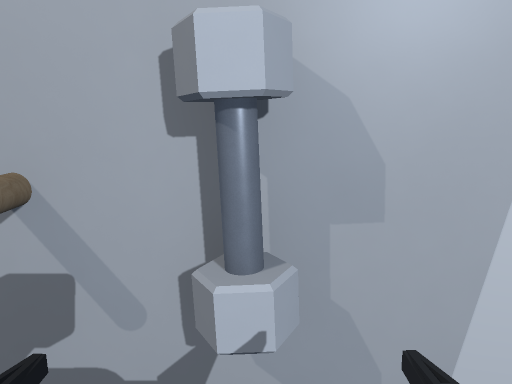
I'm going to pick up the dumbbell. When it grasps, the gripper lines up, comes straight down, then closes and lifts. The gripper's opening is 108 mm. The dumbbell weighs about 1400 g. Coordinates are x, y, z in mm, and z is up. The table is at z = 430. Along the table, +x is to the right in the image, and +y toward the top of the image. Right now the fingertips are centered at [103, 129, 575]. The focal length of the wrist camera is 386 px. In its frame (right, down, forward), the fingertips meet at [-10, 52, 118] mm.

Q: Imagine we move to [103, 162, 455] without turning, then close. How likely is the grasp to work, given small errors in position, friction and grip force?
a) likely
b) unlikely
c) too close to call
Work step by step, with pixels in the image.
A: Open fingertips: [149, 186] and [330, 184]
Their height above the table: 25 mm
Way in: clear.
The fingers overlap it by 16 mm from their tips.
Width at the pads: 23 mm
Once gripped, the pads press on it head-on.
Weight: about 1400 g
Center of mass: [240, 186], 0 mm horizontally from the middle of where it's gripped
The pads can hold that.
Answer: a
